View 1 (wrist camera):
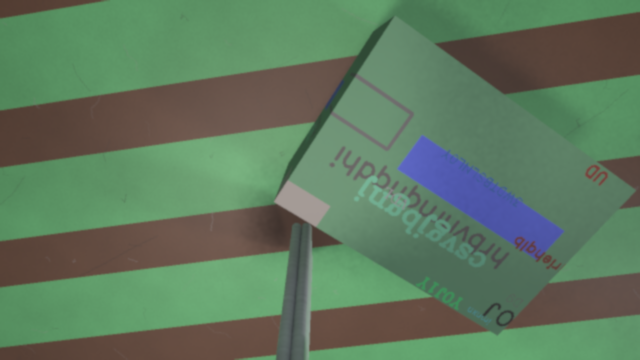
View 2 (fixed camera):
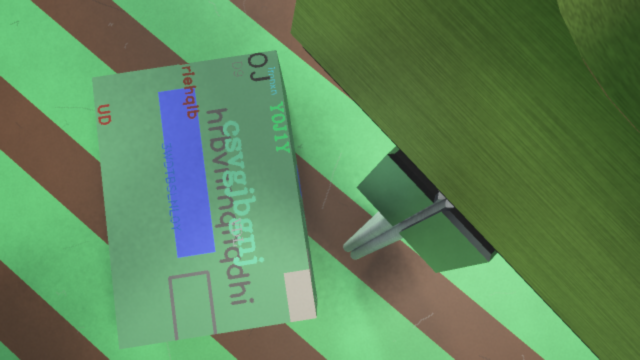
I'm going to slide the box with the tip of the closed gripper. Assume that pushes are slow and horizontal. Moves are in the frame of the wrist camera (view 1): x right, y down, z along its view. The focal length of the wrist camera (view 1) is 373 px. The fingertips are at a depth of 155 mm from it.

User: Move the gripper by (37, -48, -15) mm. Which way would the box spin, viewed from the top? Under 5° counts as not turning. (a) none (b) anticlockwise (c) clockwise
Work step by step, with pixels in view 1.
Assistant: The push goes from (302, 244) to (399, 123).
In view 1, it goes mostly up.
The center of mass is at (431, 174). Projected to the push's height, it's at (422, 165).
The push's line passes left of the center of mass.
Pushing up, left of the center of mass, turns it clockwise.
Answer: c

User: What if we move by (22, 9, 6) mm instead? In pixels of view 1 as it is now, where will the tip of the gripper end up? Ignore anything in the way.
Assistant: (353, 261)

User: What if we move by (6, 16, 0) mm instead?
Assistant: (318, 282)
